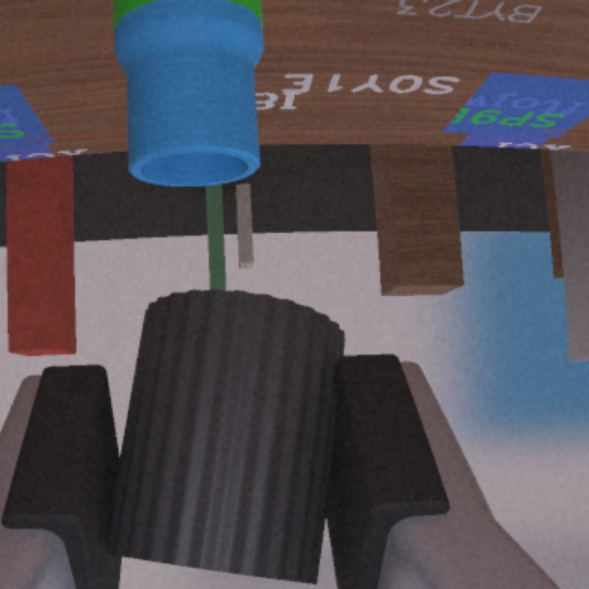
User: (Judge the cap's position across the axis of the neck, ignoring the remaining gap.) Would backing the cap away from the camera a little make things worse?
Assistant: No
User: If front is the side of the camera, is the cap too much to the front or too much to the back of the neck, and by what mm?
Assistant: Too much to the front, 18.9 mm.
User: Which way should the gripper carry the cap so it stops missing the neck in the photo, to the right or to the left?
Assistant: It should carry it to the left.
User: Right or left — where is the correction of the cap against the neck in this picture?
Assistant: Left
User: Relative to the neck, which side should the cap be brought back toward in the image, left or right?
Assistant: Left
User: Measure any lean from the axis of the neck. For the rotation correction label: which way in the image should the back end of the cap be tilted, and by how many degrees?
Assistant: Right, 10°
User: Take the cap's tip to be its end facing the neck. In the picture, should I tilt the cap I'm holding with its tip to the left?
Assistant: Yes
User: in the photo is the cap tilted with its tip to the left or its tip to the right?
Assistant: right
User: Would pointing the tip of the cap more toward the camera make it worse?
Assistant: No
